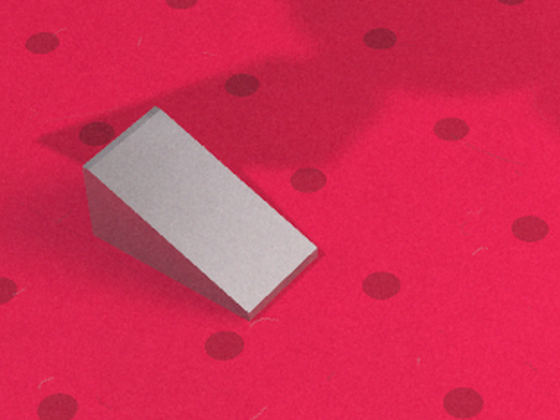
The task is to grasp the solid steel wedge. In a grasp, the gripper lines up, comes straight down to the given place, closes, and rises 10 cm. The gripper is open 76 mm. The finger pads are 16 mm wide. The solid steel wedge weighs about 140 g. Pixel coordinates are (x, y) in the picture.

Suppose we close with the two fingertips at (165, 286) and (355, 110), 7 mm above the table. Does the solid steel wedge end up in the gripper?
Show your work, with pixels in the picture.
Way in: clear.
The fingers overlap it by 8 mm from their tips.
Width at the pads: 29 mm
Once gripped, the pads press on it about 15° from head-on.
Weight: about 140 g
Center of mass: (182, 211), 11 mm horizontally from the middle of where it's gripped
The pads can hold that.
Answer: Yes.
